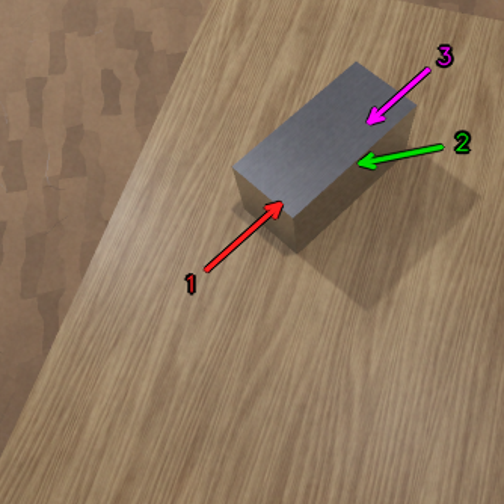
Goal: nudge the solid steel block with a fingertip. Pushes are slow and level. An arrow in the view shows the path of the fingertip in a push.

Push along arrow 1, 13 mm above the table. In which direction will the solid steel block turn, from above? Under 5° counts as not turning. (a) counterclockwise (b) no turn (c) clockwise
b
